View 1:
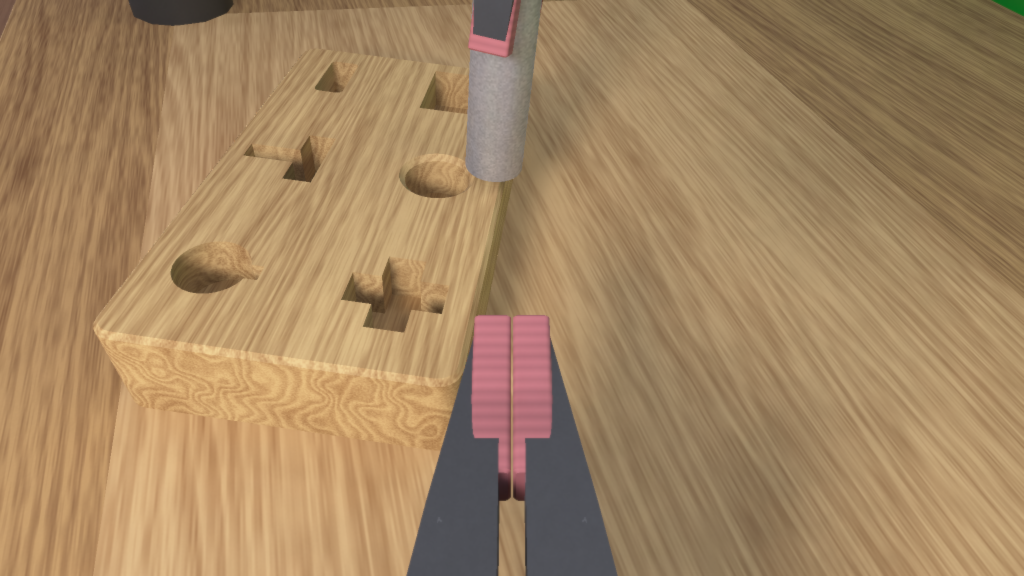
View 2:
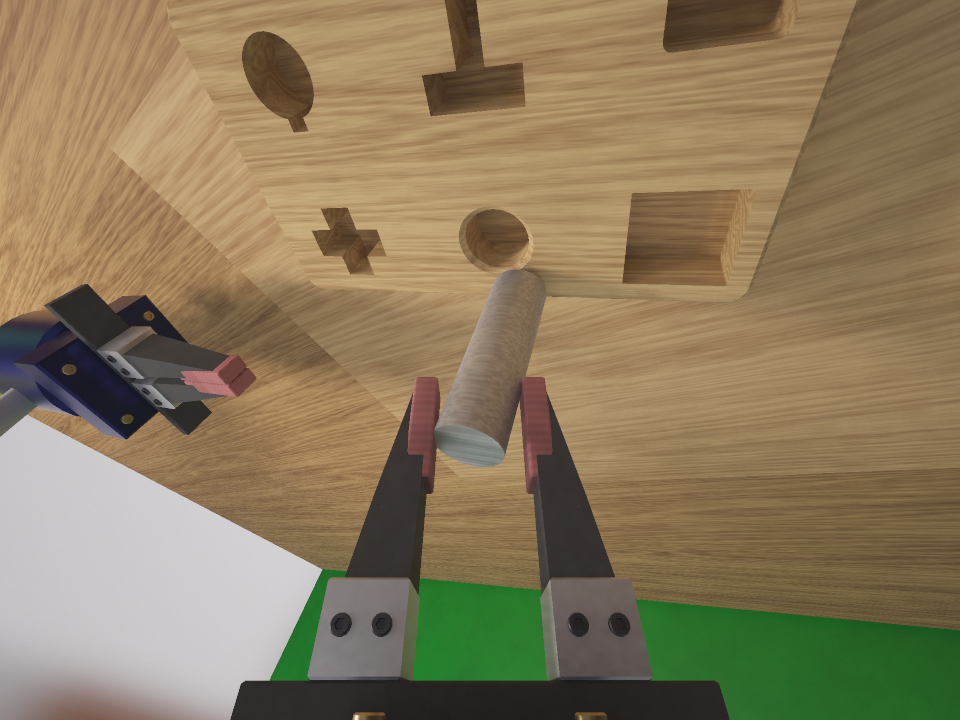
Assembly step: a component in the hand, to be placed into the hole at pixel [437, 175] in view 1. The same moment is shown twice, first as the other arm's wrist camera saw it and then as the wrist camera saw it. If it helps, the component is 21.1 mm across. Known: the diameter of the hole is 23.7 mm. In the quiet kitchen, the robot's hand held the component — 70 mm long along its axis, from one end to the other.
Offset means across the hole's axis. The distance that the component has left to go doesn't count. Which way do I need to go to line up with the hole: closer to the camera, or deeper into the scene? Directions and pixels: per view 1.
Closer to the camera.
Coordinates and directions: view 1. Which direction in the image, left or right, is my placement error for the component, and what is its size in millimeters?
Right, 20.7 mm
